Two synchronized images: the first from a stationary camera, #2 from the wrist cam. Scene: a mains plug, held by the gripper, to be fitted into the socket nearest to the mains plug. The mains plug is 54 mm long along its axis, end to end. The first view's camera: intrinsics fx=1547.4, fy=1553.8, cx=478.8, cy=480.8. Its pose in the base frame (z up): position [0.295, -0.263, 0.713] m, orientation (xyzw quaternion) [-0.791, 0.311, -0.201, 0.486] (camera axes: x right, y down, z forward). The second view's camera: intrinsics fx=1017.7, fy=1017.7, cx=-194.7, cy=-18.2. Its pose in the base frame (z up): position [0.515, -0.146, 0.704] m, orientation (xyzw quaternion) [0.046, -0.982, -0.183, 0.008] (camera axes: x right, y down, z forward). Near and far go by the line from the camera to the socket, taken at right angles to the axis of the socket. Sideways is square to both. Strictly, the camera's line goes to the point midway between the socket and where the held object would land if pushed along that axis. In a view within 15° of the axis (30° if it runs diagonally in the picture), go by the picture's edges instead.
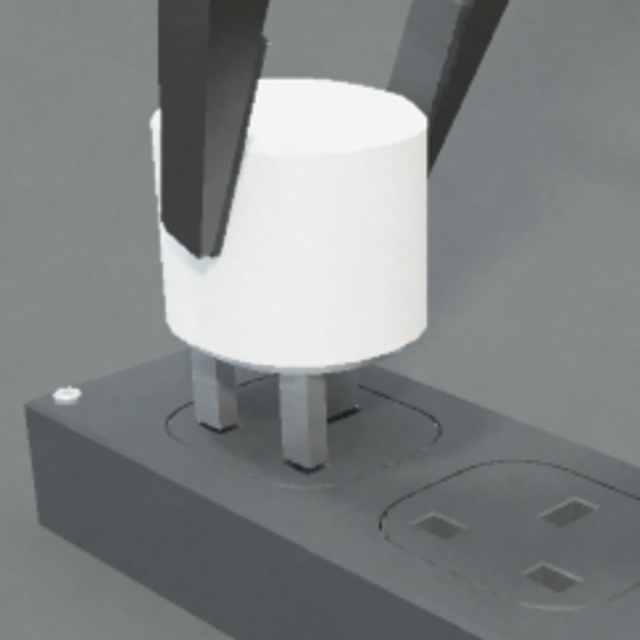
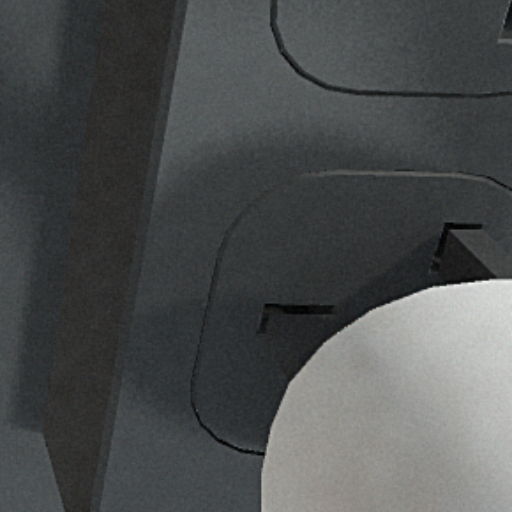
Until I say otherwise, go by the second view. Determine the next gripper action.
It's lined up and straight, so slide it straight in.
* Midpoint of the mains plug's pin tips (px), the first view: [302, 424]
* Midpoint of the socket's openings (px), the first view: [303, 425]
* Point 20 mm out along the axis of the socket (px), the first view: [299, 314]
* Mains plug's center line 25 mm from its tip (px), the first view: [296, 284]
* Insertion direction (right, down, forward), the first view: [-0.02, 0.89, 0.45]
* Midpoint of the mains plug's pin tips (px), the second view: [359, 325]
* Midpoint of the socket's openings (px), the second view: [358, 323]
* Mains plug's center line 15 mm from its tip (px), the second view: [429, 418]
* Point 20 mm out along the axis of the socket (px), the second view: [455, 452]
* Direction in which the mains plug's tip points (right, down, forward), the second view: [0.00, -0.36, 0.93]
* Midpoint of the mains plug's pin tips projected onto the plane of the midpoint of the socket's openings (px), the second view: [358, 324]
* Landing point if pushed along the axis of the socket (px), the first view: [302, 425]
